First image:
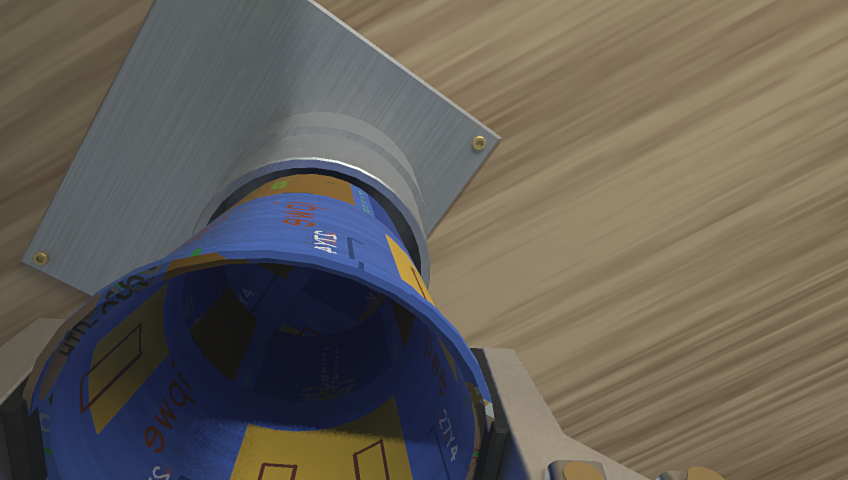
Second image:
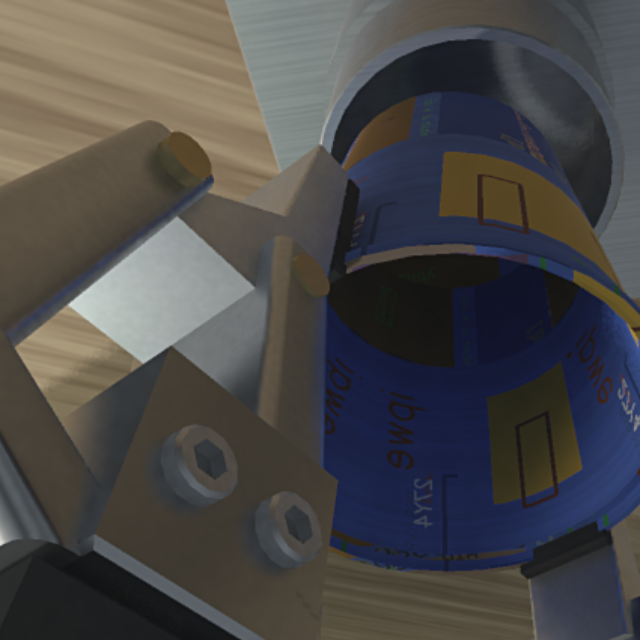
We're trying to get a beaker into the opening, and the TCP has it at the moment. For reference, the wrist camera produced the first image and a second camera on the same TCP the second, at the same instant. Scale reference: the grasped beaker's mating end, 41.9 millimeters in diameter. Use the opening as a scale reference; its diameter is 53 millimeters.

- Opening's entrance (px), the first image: (311, 274)
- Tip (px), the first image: (312, 260)
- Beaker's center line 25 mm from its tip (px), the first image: (301, 313)
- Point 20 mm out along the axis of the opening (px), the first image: (303, 316)
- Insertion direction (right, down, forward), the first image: [-0.10, -0.37, 0.92]
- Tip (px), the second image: (451, 198)
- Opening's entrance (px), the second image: (471, 180)
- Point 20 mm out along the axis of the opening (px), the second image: (472, 237)
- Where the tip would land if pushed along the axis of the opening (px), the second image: (451, 193)
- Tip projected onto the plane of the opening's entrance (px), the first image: (313, 257)

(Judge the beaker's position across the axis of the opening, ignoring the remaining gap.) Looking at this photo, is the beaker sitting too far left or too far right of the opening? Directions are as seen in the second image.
It's sitting too far left.

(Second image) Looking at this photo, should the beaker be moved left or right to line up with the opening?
It should be moved right.

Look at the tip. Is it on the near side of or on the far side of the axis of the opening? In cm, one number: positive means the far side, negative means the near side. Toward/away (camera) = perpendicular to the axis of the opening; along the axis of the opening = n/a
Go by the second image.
0.27

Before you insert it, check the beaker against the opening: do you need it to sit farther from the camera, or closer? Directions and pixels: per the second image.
Closer

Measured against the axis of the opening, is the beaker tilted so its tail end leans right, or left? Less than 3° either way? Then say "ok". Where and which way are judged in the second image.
ok

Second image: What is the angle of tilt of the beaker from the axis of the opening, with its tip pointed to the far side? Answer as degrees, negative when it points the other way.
0

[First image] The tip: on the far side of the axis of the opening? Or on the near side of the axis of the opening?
Near side

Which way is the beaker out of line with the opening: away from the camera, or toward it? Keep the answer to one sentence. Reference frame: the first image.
It is out of line toward the camera.
